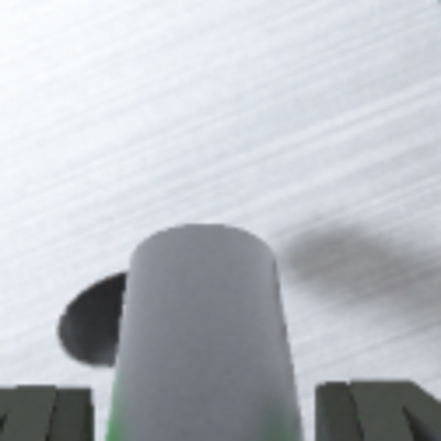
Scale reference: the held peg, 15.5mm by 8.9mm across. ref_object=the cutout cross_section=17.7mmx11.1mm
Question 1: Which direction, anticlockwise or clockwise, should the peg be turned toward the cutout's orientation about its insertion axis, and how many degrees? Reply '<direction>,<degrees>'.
anticlockwise,22
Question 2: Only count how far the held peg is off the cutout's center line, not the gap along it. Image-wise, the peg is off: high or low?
High
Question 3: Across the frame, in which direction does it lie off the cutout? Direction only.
right
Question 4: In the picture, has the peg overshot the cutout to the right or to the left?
It has overshot to the right.
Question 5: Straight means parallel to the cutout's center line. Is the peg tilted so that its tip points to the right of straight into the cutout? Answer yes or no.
no
